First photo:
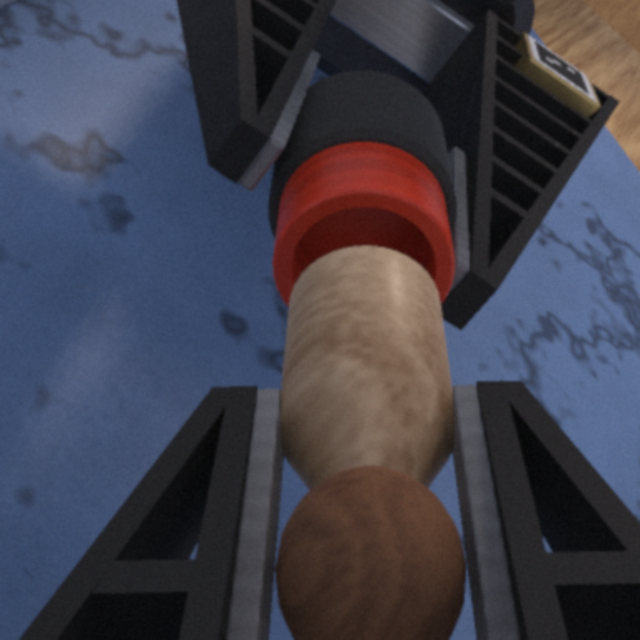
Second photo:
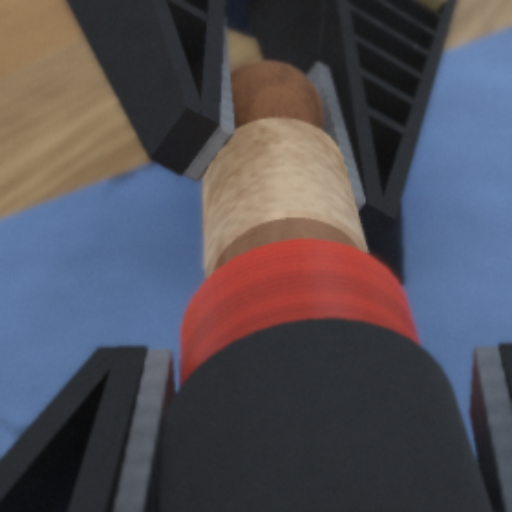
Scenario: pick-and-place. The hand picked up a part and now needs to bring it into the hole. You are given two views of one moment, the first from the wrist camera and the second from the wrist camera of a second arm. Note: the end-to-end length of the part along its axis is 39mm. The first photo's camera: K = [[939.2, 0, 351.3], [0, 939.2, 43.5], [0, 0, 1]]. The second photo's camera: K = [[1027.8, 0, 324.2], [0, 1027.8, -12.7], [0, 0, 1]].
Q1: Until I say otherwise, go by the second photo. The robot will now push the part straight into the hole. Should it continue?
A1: Yes. It's lined up and straight, so slide it straight in.
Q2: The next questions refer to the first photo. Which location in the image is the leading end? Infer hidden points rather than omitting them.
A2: [364, 306]
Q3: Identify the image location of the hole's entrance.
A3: [363, 269]
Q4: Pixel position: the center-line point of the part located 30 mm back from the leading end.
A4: [370, 548]
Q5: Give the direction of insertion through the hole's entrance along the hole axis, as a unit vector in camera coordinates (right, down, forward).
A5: [0.00, -0.38, 0.93]
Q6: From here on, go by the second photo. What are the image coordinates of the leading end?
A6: [289, 283]
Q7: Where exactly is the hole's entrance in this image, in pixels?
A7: [296, 332]
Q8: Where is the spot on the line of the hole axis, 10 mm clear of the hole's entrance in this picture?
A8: [286, 262]
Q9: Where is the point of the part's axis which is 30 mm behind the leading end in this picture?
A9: [267, 126]
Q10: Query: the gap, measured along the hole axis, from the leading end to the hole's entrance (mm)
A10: 7 mm
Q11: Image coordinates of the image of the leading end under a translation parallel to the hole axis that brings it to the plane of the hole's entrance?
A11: [296, 332]
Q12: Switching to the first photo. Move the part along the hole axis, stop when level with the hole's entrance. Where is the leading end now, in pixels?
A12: [363, 269]
